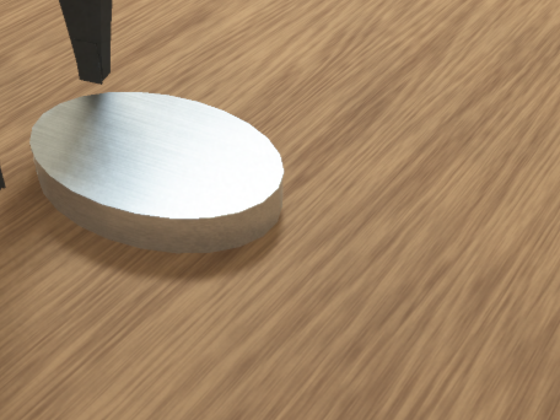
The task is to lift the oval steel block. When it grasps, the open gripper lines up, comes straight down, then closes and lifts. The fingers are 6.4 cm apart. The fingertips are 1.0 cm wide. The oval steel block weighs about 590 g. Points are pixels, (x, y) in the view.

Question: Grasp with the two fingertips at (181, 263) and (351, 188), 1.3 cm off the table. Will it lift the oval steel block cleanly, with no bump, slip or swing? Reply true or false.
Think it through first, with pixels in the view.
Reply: Way in: clear.
Between the pads: nothing. They close 0.3 cm to the side of it.
Answer: false
